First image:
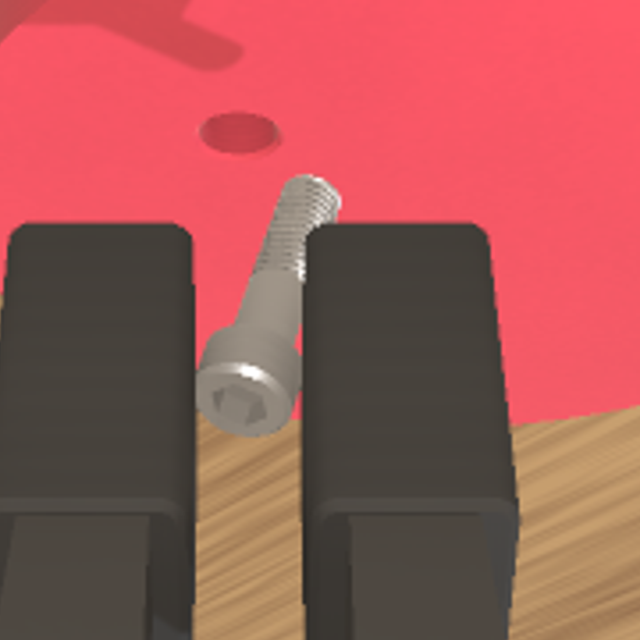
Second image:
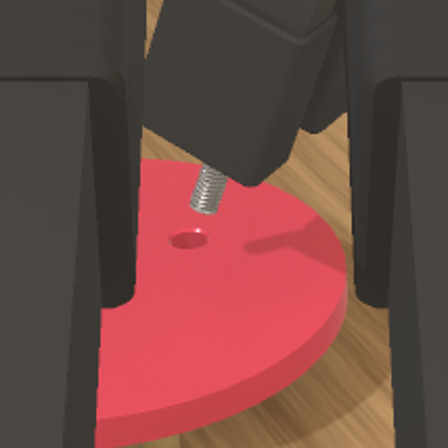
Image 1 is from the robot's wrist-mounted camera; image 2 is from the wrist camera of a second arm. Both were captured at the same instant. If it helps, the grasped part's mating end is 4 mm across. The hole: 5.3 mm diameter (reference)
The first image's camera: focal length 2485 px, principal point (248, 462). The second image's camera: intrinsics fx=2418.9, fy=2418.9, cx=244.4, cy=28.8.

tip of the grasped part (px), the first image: (311, 196)
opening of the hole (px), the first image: (238, 137)
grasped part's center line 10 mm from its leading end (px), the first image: (274, 304)
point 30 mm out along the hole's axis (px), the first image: (237, 548)
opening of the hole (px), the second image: (189, 238)
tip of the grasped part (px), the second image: (202, 208)
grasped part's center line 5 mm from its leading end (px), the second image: (214, 175)
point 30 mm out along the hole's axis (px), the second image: (175, 37)
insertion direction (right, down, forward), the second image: [0.05, 0.92, 0.39]
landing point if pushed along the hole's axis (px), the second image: (206, 261)
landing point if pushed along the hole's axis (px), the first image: (310, 91)

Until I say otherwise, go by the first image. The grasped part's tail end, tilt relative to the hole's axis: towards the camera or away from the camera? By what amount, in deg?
16° towards

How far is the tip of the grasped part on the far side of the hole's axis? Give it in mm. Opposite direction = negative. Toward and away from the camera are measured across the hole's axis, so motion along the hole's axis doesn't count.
-5.4

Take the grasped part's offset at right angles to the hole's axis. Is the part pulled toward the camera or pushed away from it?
pulled

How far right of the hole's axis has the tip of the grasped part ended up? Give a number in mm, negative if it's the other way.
+4.8

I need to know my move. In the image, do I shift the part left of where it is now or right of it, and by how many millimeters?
Left of it, 4.8 mm

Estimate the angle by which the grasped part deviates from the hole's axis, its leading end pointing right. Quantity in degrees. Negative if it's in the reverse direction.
+14

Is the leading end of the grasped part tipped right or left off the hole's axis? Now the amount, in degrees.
14° right

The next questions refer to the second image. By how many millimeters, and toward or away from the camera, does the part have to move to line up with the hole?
6.9 mm away from the camera.

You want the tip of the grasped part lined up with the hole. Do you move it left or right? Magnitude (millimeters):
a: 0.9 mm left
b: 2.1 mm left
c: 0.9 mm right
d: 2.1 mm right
b

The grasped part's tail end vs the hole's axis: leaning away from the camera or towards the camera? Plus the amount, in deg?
4° away
